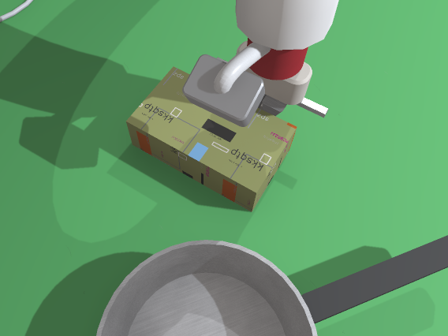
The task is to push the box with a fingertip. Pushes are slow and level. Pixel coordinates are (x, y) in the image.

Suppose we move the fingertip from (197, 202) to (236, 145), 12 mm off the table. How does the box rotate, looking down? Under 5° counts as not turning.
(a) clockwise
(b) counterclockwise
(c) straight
b

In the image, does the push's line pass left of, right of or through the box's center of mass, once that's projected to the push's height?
Right of it

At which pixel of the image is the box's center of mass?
(210, 136)

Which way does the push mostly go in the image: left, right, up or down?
up
